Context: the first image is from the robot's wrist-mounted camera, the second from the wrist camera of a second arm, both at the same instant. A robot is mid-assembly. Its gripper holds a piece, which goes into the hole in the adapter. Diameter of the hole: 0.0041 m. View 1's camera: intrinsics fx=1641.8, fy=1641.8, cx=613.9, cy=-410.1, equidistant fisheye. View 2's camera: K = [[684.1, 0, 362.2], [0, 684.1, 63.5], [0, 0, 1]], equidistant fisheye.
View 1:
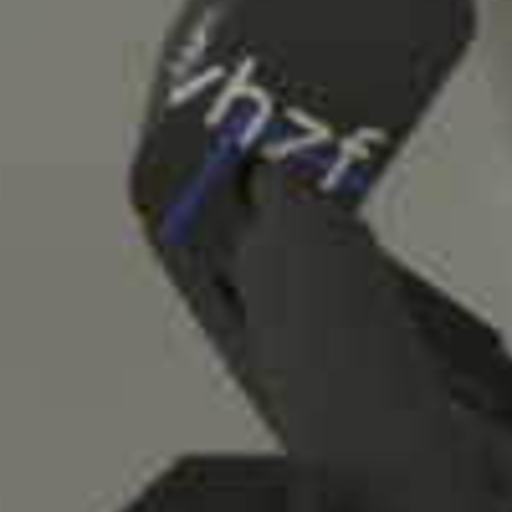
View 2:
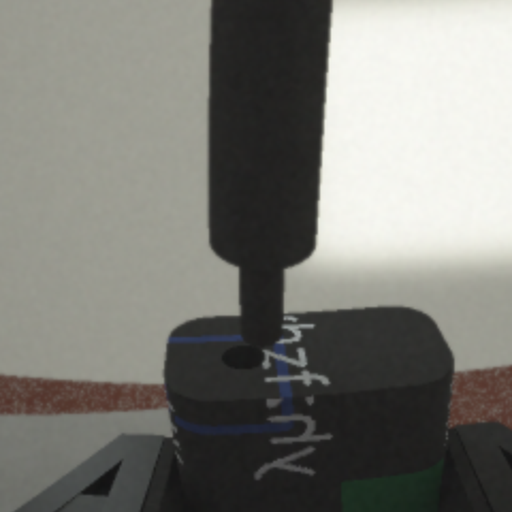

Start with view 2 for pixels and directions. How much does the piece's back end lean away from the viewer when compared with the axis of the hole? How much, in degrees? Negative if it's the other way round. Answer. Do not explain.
-10

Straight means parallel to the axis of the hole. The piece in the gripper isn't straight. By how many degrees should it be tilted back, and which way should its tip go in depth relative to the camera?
10°, tip toward the camera
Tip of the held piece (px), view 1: (279, 183)
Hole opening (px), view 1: (261, 181)
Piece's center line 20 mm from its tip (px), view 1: (337, 348)
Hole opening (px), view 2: (243, 357)
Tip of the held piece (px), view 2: (261, 333)
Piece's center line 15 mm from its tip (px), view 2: (263, 194)
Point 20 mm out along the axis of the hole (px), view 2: (232, 155)
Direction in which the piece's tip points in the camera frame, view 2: [-0.09, 0.94, 0.33]
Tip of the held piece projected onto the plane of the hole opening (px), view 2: (262, 358)
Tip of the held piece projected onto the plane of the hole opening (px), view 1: (280, 165)
